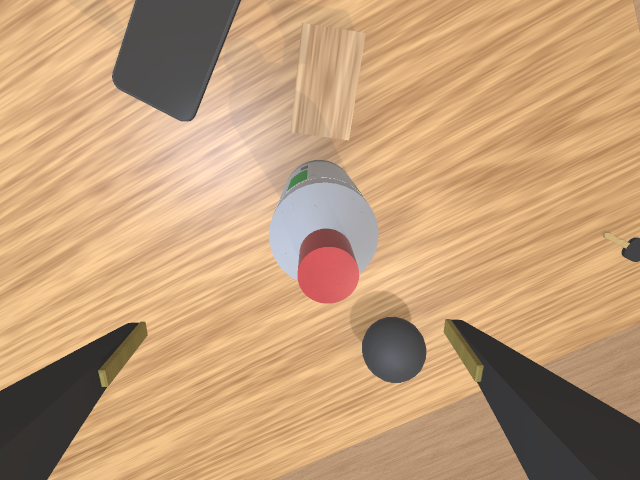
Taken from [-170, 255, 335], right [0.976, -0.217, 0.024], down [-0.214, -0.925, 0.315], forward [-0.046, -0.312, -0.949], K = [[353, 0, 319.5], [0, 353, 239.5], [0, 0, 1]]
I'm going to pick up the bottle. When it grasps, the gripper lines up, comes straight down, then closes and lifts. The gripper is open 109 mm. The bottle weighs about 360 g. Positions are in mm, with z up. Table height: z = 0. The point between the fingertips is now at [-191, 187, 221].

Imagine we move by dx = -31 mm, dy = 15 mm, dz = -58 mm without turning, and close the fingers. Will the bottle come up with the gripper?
No

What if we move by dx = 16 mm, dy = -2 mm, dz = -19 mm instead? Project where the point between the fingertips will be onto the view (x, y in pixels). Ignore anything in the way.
[338, 298]

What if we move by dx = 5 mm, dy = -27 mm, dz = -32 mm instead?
[324, 335]
